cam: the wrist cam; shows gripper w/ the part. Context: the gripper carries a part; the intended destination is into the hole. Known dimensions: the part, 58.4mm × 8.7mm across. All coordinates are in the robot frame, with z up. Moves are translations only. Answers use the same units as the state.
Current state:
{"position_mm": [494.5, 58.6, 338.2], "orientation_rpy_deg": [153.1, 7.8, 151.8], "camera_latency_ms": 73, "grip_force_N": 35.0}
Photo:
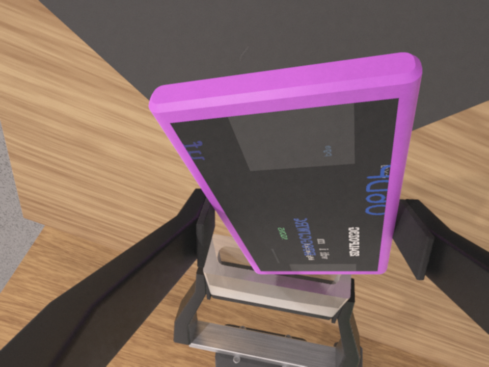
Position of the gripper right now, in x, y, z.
[494.5, 58.6, 338.2]
